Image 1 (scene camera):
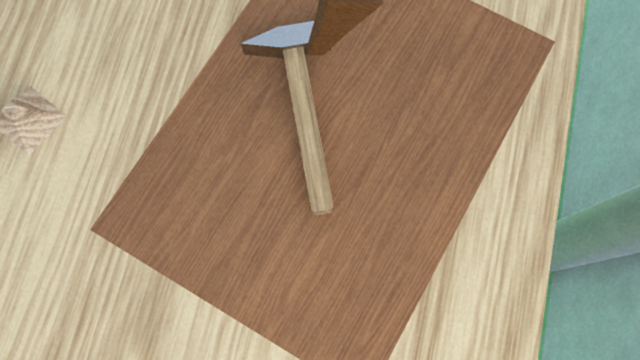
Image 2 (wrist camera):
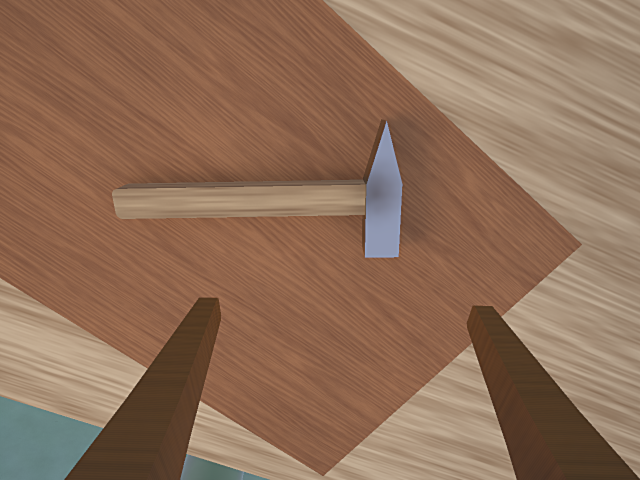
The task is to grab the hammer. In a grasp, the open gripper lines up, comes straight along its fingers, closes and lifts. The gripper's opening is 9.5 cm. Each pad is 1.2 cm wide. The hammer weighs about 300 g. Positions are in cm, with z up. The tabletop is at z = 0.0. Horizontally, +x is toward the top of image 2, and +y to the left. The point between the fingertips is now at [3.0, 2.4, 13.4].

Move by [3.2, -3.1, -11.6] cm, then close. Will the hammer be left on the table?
No
